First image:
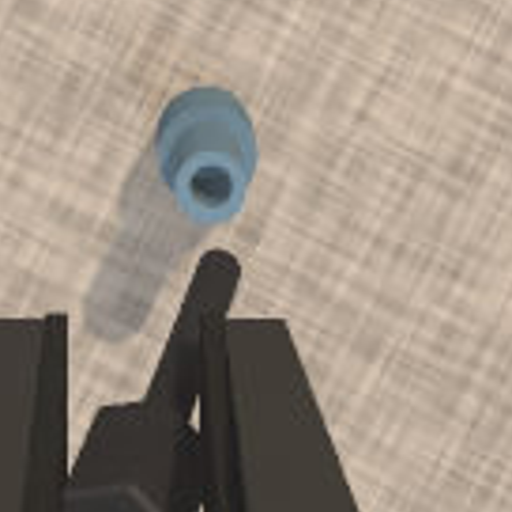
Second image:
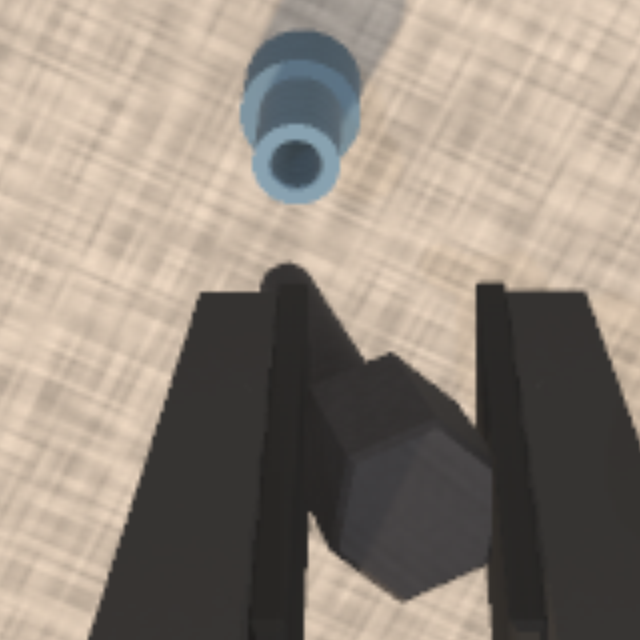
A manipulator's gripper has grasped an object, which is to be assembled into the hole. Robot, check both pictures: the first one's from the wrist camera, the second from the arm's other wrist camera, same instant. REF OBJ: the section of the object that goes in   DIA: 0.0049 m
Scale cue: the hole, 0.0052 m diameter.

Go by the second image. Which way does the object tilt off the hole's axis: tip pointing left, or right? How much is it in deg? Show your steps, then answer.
Tip at (286, 289)
30 mm back along its center line: (364, 420)
If it were straight, that would be at (269, 486)
The difference has a component of 88.8 px right
At about 13.36 px/mm, that's 88.8 / 13.36 = 6.6 mm
Its back end leans asin(6.6 / 30) = 13° that way, so its tip points left
=> Left, 13 degrees

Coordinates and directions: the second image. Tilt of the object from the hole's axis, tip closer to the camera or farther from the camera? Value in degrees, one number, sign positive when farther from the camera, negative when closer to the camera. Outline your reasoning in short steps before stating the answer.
Tip at (286, 289)
30 mm back along its center line: (364, 420)
If it were straight, that would be at (269, 486)
The difference has a component of 64.3 px closer to the camera
At about 11.66 px/mm, that's 64.3 / 11.66 = 5.5 mm
Its back end leans asin(5.5 / 30) = 11° that way, so its tip points farther from the camera
=> +11

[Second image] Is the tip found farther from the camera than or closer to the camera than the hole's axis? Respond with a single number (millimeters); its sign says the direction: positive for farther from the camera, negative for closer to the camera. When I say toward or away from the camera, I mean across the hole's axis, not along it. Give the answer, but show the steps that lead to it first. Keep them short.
The second image: tip at (286, 289), hole at (296, 164)
The first image: tip at (219, 269), hole at (211, 187)
Let g be the gap along the axis, d the offset away from the second image's camera, and s the offset to the right in the second image
s ≈ 0.1 mm
In the second image it looks 11.0 mm out along the axis: 0.43 g + 0.9 d = 11.0
In the first image it looks 8.5 mm out along the axis: 0.32 g - 0.92 d - 0.21 s = 8.5
Solving: g = 26.0 mm, d = -0.2 mm
=> -0.2
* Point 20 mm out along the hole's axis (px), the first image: (218, 248)
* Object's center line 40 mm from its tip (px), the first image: (131, 504)
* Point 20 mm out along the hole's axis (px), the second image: (288, 258)
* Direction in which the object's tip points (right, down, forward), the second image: [-0.21, -0.12, 0.97]
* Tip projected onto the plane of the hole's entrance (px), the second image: (297, 163)
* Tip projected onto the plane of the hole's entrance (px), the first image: (210, 188)
